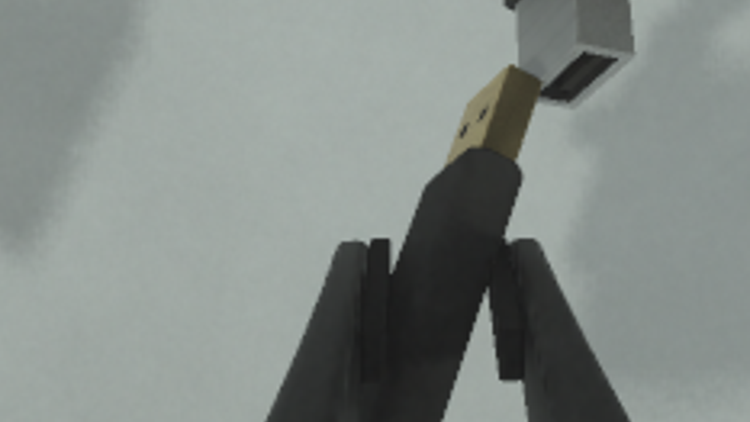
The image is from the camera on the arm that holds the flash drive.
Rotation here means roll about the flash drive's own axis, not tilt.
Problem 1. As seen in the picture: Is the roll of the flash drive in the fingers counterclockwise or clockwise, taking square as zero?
clockwise

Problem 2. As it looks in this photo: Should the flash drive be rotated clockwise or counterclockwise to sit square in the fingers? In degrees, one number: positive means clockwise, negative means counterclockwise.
-24

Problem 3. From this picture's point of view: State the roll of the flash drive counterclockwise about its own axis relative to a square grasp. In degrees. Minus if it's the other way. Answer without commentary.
-24

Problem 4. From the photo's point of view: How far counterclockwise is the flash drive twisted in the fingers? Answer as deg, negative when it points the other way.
-24
